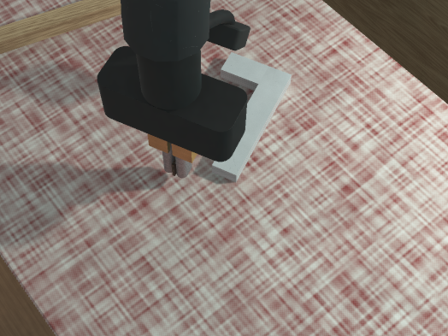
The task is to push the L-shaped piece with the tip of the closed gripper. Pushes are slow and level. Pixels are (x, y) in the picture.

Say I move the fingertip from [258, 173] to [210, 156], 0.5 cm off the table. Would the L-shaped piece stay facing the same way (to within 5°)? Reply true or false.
false
